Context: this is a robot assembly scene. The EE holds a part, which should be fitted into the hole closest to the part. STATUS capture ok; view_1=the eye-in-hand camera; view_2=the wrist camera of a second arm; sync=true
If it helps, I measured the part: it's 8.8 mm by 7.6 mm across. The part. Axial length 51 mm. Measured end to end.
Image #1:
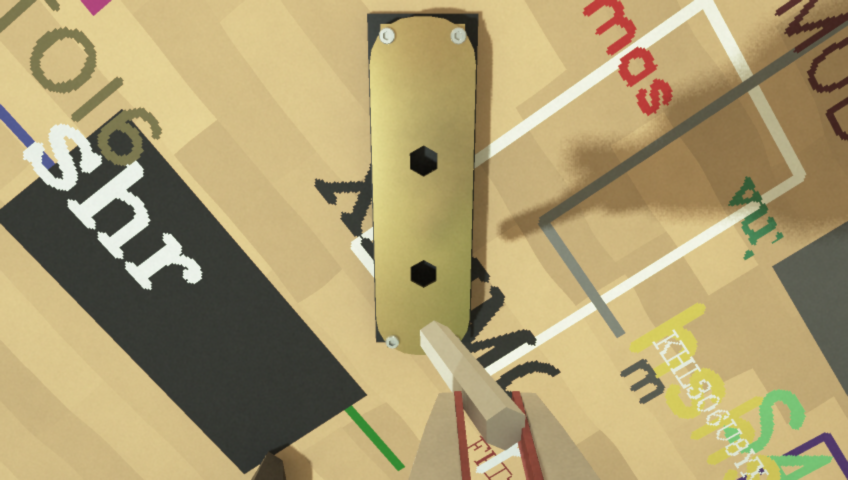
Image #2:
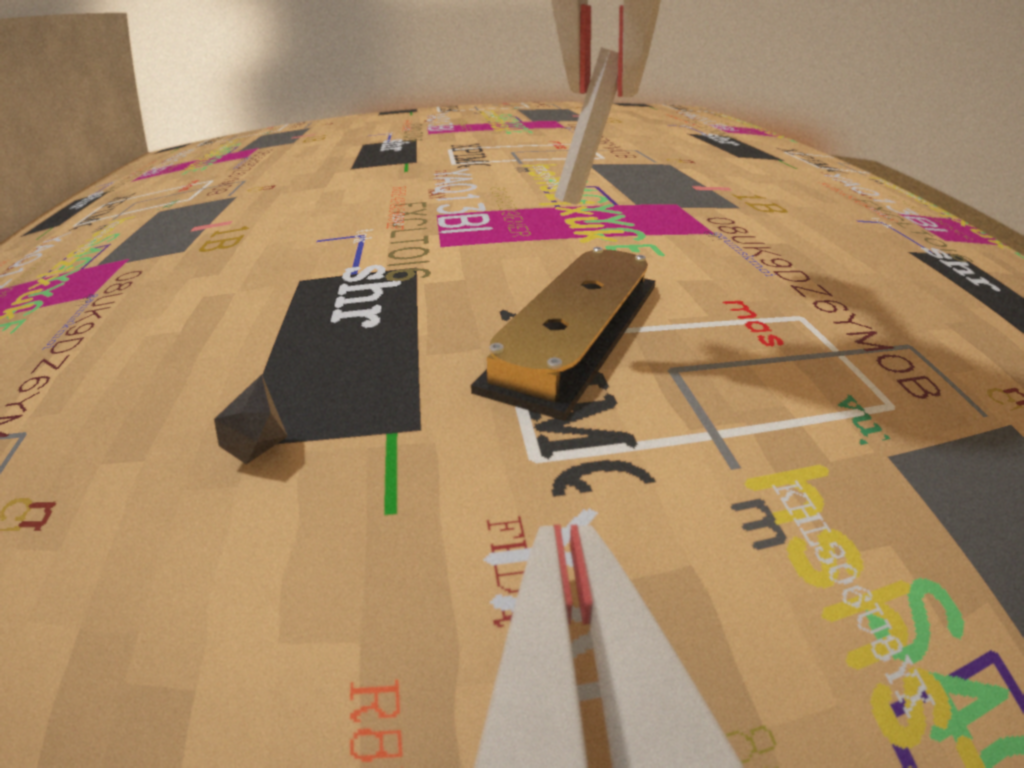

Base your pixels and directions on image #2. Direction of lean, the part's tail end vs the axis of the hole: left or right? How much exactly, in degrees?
16° right
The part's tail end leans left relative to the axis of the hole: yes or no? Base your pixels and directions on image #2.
no
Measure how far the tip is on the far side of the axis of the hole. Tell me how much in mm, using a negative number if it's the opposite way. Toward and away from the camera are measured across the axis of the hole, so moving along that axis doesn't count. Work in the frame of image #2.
-0.6
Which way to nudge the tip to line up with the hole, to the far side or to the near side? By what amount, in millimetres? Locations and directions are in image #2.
0.6 mm to the far side
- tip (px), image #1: (434,336)
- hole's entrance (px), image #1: (423,274)
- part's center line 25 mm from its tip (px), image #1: (462,373)
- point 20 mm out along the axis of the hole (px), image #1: (423,297)
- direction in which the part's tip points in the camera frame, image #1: [-0.24, -0.19, 0.95]
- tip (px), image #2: (567,199)
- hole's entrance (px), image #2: (555,324)
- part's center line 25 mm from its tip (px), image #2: (590,128)
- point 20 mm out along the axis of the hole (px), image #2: (557,274)
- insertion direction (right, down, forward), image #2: [0.02, 0.82, 0.57]
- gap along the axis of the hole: 47.4 mm
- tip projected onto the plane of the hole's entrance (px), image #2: (563,325)
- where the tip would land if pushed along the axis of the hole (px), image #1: (432,272)
